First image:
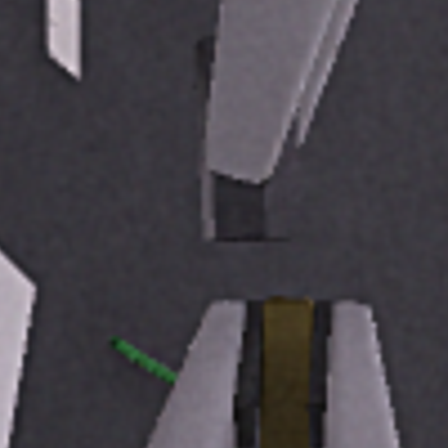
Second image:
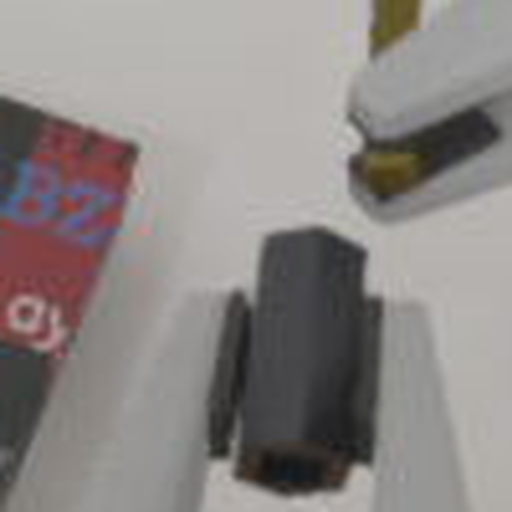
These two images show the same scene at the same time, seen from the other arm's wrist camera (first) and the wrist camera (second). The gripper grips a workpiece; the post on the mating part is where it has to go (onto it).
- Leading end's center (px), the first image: [253, 239]
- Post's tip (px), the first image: [289, 297]
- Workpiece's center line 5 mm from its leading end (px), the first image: [251, 201]
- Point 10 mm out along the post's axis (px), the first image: [291, 216]
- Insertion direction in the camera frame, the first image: [-0.01, 1.00, -0.08]
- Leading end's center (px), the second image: [311, 256]
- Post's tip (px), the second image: [388, 179]
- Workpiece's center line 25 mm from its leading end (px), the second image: [293, 458]
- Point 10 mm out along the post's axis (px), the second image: [385, 247]
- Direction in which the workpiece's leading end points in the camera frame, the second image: [0.03, -0.78, 0.62]
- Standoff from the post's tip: 7.3 mm
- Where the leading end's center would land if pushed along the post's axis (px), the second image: [316, 207]
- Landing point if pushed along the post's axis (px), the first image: [252, 295]
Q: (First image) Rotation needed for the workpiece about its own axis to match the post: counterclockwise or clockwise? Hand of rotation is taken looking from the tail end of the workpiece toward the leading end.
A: Counterclockwise
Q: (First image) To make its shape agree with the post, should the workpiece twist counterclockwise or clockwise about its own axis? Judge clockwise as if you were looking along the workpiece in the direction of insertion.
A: Counterclockwise
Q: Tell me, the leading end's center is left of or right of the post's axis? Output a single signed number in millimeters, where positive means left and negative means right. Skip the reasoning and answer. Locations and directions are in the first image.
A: 4.7
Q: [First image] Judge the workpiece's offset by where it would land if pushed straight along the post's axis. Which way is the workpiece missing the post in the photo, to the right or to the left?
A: It's missing it to the left.
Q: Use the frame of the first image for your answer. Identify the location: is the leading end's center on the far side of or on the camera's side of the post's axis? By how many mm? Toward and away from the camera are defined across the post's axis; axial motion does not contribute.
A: Far side, 8.8 mm
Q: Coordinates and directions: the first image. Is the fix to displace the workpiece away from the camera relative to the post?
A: No
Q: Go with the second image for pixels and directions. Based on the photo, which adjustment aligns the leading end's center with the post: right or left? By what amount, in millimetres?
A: Right, 8.1 mm
